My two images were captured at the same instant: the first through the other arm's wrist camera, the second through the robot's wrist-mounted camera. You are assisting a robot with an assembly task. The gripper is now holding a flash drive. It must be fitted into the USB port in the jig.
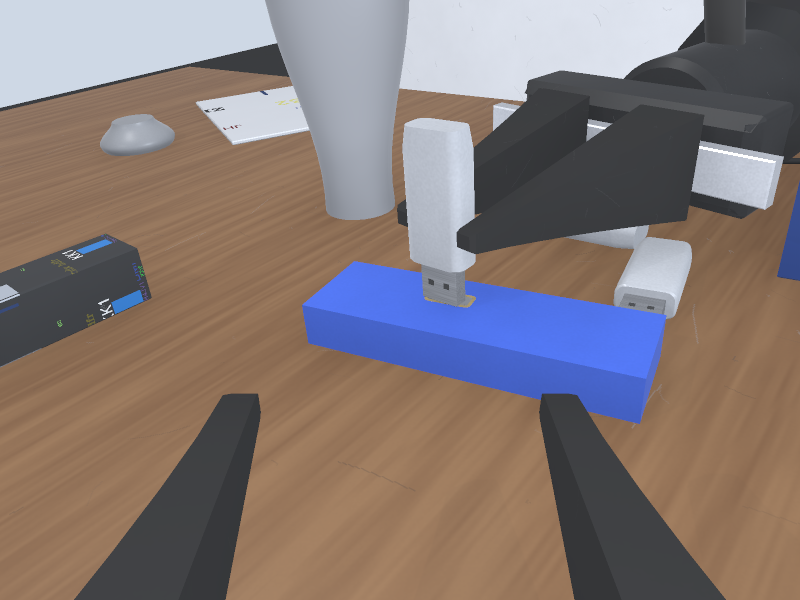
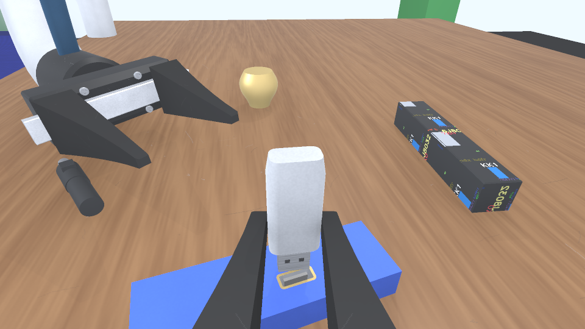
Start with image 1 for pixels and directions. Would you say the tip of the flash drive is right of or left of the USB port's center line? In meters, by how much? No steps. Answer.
0.002 m left

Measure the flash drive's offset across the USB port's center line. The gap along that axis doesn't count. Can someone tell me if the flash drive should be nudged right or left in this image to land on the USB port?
It should be nudged right.

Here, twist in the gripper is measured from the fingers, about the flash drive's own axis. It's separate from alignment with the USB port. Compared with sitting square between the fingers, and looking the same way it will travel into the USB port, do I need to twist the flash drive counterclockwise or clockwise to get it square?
clockwise

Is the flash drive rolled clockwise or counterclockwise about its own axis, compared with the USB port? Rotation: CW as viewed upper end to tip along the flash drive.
clockwise

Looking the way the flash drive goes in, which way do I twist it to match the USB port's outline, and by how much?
Counterclockwise, 12°

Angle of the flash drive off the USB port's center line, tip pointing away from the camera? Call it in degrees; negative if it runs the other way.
0

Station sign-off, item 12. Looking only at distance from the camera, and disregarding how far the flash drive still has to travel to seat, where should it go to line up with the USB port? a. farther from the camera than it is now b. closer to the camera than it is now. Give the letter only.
a
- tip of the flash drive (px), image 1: [444, 298]
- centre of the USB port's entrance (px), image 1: [450, 298]
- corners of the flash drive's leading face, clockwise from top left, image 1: [422, 296], [432, 289], [466, 300], [456, 307]
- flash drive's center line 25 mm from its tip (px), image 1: [440, 217]
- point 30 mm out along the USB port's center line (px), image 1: [446, 201]
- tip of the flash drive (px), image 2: [293, 266]
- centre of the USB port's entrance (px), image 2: [296, 277]
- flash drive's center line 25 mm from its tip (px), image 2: [294, 217]
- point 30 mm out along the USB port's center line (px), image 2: [298, 217]
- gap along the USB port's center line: 0.002 m
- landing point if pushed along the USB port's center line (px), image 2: [293, 269]
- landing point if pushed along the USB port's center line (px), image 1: [444, 304]
